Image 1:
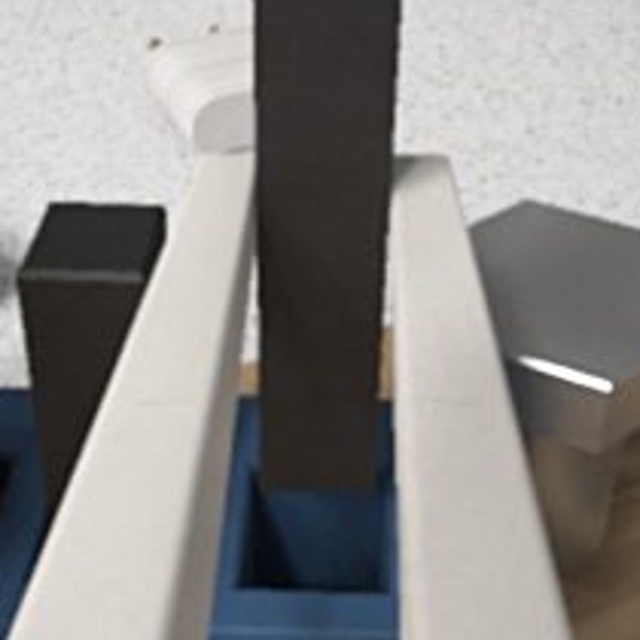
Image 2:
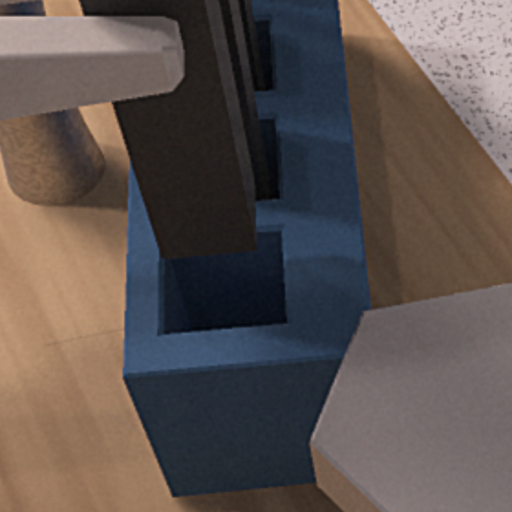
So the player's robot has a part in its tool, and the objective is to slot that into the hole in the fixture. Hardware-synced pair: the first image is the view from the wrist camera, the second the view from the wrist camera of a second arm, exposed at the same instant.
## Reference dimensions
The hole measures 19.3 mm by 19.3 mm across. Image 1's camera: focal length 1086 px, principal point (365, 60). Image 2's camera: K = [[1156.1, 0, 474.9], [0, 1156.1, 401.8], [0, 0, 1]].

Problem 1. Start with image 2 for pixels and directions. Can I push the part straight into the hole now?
Yes. It's lined up and straight, so guide it straight in.
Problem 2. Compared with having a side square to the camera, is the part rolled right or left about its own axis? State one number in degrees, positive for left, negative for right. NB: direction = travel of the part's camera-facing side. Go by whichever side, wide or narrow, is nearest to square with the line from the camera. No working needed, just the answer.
10
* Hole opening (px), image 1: (317, 522)
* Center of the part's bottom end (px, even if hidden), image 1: (319, 450)
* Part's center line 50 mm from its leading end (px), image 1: (326, 116)
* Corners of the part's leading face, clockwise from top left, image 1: (273, 411), (368, 414), (368, 492), (265, 490)
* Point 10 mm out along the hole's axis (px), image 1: (319, 470)
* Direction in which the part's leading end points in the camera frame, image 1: [-0.04, 0.88, 0.47]
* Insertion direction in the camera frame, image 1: [-0.04, 0.88, 0.47]
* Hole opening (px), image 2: (223, 278)
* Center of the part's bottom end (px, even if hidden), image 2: (210, 222)
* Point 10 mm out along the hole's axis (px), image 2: (213, 238)
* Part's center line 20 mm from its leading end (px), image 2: (185, 125)
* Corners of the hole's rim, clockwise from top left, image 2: (163, 237), (281, 227), (286, 320), (162, 332)
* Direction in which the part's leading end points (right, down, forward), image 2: [-0.02, 0.53, 0.84]
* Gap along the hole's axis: 13.5 mm
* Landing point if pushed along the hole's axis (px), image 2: (223, 277)
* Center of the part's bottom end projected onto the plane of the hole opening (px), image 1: (316, 522)
